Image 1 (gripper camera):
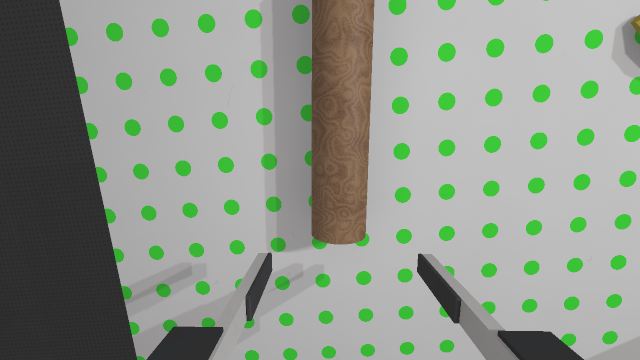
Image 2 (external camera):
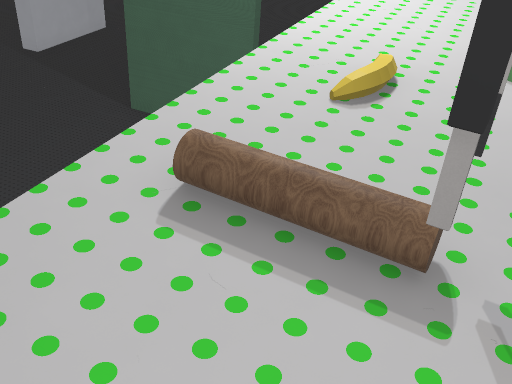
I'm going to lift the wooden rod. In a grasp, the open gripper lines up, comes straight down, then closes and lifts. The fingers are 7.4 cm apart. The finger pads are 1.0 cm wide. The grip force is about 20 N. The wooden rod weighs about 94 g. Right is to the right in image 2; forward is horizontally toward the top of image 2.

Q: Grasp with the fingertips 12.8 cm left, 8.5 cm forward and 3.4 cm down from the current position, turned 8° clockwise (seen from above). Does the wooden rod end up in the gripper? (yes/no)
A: yes
